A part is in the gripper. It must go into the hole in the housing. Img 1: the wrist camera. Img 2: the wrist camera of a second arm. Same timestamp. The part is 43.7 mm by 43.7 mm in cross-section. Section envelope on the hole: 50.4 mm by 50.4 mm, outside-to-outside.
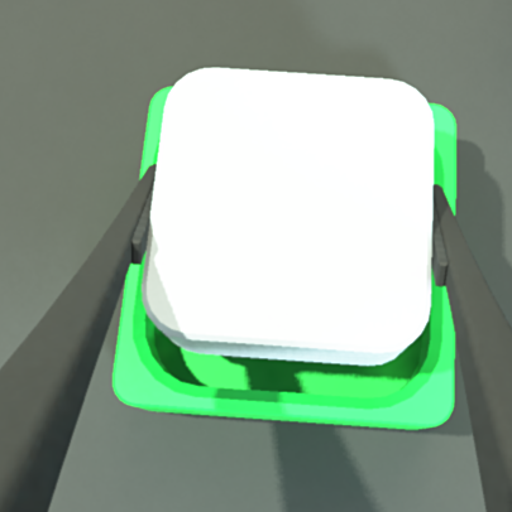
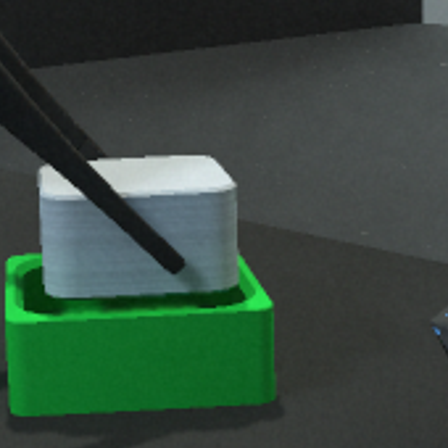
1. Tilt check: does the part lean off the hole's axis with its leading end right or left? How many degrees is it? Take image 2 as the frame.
0 deg
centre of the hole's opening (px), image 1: (293, 245)
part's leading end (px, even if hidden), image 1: (292, 234)
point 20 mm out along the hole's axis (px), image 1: (293, 219)
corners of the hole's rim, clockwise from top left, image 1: (170, 105), (435, 122), (430, 401), (135, 381)
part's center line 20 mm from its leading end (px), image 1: (292, 206)
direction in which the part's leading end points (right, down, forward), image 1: [-0.01, 0.37, 0.93]
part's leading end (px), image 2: (136, 272)
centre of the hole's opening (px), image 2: (129, 279)
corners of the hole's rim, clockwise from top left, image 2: (22, 258), (219, 248), (255, 303), (22, 315)
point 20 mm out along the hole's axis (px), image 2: (125, 196)
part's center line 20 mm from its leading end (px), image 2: (132, 189)
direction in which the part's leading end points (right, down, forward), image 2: [0.05, 0.98, 0.17]
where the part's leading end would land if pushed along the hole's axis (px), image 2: (136, 278)
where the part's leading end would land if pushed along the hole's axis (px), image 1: (292, 235)

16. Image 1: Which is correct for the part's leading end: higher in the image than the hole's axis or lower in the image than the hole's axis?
higher

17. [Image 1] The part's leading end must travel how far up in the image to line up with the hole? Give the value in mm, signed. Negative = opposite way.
-1.7
